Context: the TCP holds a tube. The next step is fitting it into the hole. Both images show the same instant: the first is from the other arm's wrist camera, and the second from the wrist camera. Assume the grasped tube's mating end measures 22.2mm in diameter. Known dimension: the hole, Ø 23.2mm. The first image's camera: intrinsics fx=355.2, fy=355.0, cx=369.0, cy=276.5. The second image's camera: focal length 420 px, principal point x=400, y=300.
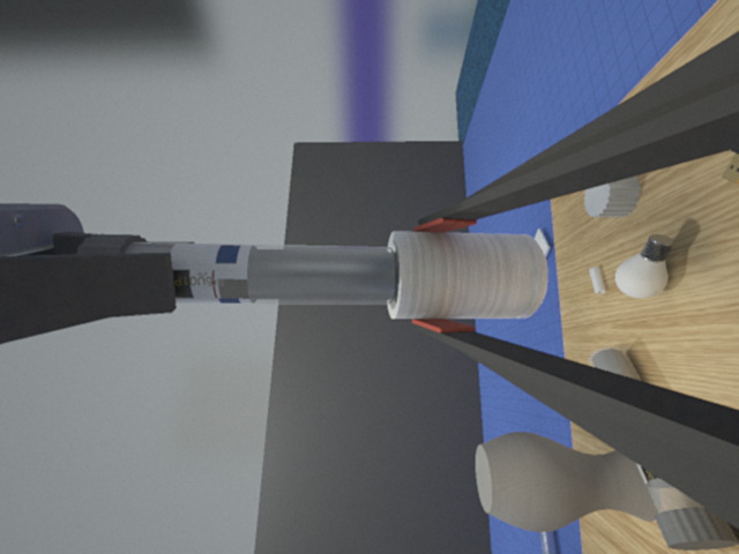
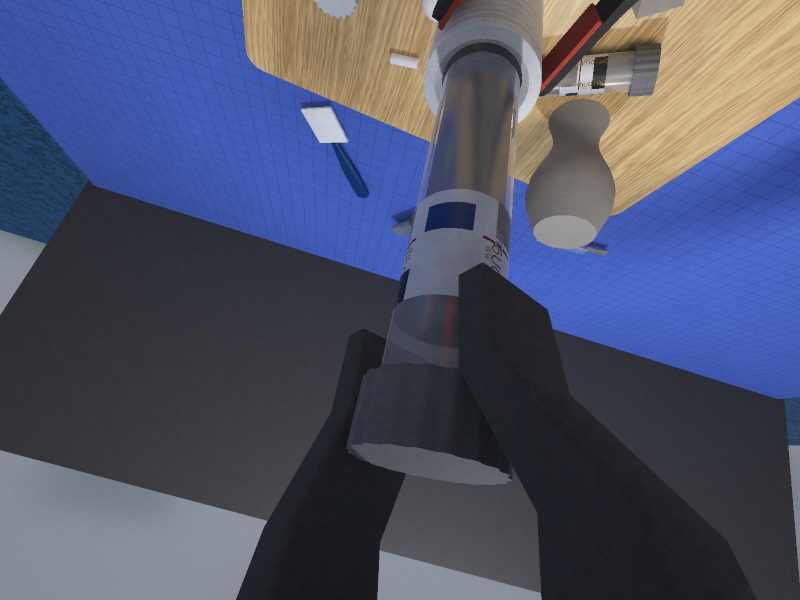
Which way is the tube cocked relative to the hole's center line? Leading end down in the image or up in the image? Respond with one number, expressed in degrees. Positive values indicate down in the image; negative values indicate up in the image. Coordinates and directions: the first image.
0
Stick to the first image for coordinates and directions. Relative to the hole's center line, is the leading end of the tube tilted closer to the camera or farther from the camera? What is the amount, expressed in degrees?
0 degrees
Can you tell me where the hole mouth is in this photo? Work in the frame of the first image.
x=392, y=275
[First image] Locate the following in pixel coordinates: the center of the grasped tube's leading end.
x=392, y=275
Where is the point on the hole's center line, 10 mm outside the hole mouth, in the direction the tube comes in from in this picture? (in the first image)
x=367, y=274
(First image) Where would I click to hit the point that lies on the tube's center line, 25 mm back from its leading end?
x=327, y=275
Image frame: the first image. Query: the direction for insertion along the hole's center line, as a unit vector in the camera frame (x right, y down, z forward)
[0.99, 0.01, 0.11]
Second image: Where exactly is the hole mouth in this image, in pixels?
x=480, y=87
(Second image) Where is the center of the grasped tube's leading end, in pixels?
x=480, y=88
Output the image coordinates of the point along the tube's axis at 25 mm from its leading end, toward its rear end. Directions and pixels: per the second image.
x=472, y=145
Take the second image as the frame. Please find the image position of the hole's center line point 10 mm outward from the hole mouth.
x=477, y=108
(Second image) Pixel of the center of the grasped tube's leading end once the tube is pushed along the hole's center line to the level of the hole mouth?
x=480, y=88
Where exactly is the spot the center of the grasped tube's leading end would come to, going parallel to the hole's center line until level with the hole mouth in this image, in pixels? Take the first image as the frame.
x=392, y=275
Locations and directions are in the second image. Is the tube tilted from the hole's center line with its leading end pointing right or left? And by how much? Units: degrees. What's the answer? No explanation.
0 degrees
